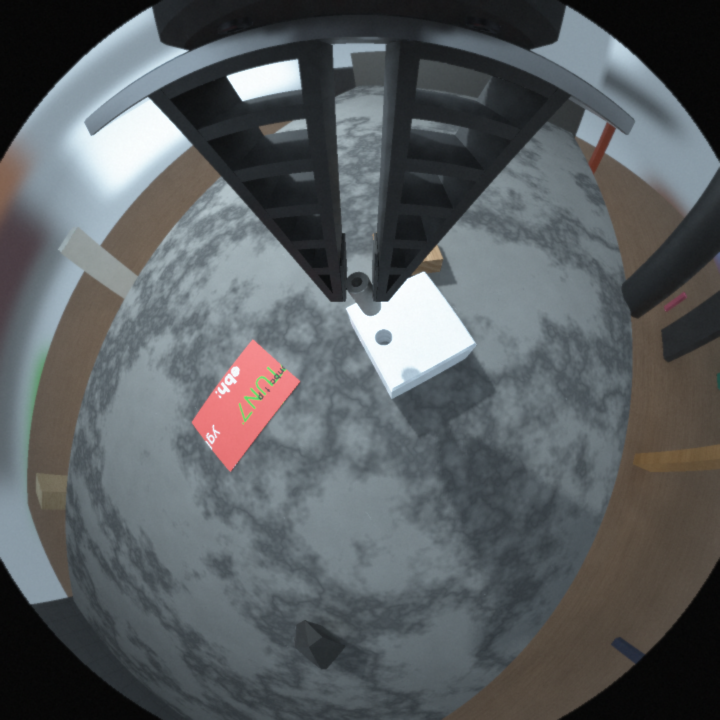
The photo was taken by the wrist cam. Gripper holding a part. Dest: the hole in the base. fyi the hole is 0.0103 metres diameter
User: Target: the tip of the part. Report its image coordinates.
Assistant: x=371, y=306
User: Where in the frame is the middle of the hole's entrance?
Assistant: x=383, y=337
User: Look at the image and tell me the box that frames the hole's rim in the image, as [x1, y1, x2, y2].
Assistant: [374, 329, 392, 345]
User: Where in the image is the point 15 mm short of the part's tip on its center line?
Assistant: x=363, y=292
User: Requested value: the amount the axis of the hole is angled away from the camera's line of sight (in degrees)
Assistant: 23°
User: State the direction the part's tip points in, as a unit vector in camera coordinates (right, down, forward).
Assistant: [0.27, 0.20, 0.94]
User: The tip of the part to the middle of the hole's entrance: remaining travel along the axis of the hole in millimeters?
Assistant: 27.8 mm
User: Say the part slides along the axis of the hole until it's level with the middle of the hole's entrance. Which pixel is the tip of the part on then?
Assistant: x=375, y=330
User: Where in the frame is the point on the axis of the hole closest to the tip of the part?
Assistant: x=381, y=314
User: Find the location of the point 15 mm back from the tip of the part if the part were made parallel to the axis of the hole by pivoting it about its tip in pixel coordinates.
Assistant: x=368, y=289
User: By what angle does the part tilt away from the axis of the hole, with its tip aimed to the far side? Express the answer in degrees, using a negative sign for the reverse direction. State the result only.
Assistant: 4
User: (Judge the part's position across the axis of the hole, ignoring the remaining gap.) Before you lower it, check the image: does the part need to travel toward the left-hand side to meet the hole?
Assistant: No
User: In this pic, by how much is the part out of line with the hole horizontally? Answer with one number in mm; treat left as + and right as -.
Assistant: +4.2 mm
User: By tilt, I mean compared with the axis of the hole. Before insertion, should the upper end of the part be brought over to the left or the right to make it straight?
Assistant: right
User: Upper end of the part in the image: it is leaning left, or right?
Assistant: left
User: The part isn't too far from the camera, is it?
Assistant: Yes, it is.
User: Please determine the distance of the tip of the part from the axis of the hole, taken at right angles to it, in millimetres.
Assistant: 6.5 mm
